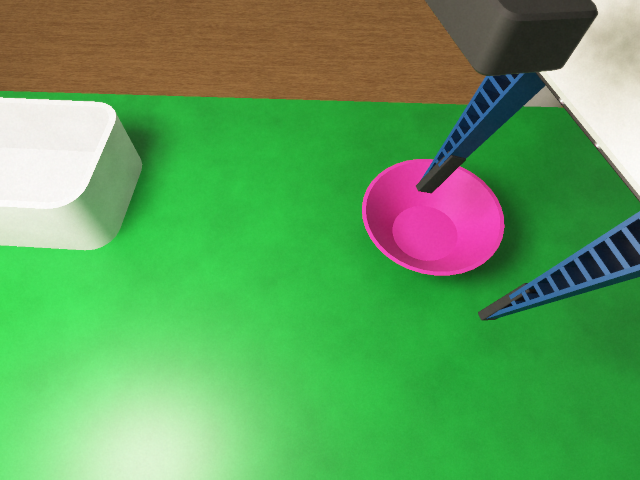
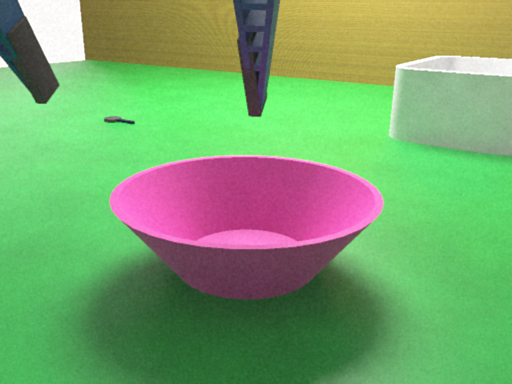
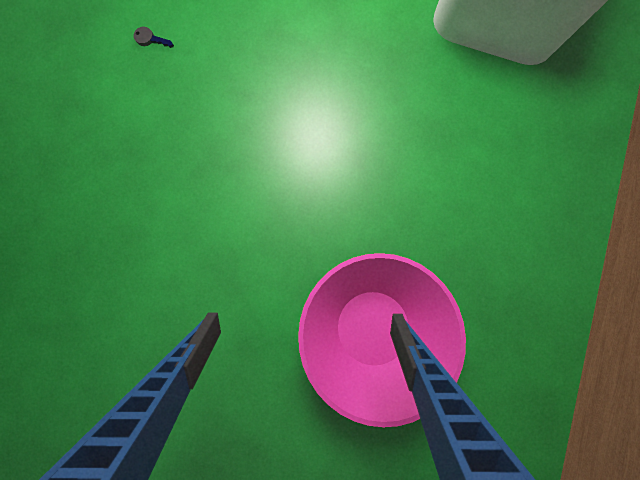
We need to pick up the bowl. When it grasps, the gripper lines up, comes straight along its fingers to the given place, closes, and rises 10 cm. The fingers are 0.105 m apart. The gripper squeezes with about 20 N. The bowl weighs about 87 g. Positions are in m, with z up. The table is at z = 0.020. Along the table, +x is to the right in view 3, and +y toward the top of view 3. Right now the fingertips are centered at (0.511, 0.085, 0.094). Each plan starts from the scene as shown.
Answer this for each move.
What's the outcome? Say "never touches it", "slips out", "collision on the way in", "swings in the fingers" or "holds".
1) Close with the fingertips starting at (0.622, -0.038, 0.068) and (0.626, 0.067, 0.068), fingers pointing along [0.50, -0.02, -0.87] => never touches it
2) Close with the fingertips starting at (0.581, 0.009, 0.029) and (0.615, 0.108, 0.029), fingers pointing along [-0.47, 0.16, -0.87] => slips out
